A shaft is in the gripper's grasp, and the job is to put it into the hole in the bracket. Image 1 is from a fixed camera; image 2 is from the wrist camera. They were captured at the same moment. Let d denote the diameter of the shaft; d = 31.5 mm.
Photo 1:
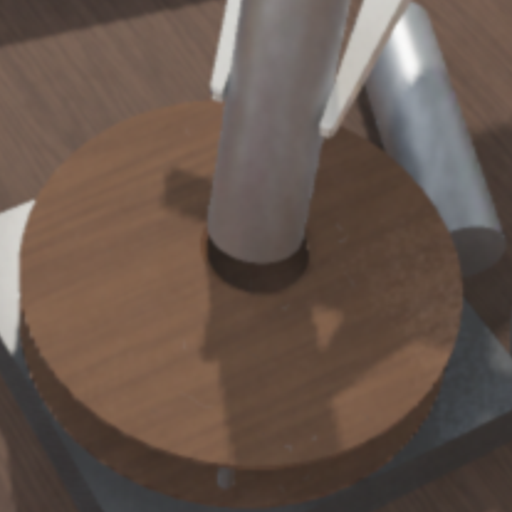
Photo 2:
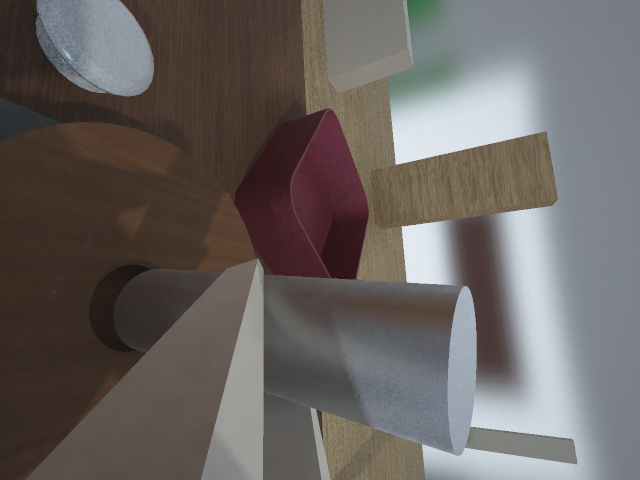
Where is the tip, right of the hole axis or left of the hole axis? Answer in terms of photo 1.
Left
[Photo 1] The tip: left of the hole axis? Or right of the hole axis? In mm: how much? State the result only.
Left, 1.9 mm
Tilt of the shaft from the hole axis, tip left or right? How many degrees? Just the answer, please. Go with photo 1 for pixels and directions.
Left, 1°
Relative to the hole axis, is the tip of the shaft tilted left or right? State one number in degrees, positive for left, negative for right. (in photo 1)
+1
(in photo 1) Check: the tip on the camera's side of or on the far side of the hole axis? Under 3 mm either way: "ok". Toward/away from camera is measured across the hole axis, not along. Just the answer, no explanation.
ok
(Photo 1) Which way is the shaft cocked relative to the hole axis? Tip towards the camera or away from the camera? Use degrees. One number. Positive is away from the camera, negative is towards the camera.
-10
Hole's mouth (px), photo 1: x=258, y=248
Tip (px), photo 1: x=255, y=228
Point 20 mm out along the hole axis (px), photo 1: x=263, y=211
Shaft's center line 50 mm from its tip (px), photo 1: x=275, y=111
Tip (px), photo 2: x=156, y=309
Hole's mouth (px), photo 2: x=136, y=307
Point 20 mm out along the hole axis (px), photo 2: x=171, y=305
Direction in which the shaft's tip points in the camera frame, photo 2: [-0.83, 0.01, 0.56]
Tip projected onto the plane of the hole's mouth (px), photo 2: x=139, y=310
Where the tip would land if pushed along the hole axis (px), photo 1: x=252, y=247
